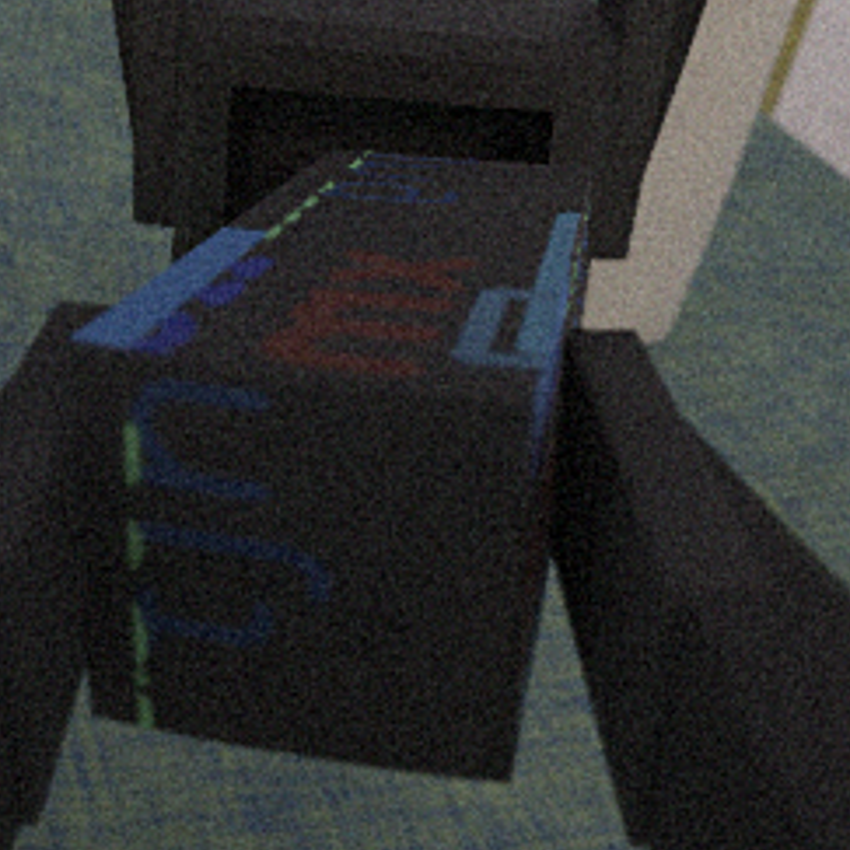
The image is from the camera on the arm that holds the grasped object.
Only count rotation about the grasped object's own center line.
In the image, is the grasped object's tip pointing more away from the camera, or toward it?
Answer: away
